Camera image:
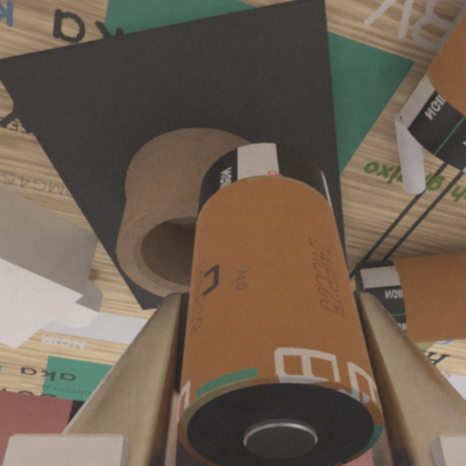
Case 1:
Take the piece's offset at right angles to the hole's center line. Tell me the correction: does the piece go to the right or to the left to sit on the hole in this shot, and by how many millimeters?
To the left, 18.3 millimeters
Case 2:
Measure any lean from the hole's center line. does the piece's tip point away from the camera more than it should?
yes
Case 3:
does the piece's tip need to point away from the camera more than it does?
no
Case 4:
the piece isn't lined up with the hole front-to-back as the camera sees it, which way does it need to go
back, away from the camera
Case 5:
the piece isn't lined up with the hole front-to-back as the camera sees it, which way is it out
forward, toward the camera
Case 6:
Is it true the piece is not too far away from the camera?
Yes
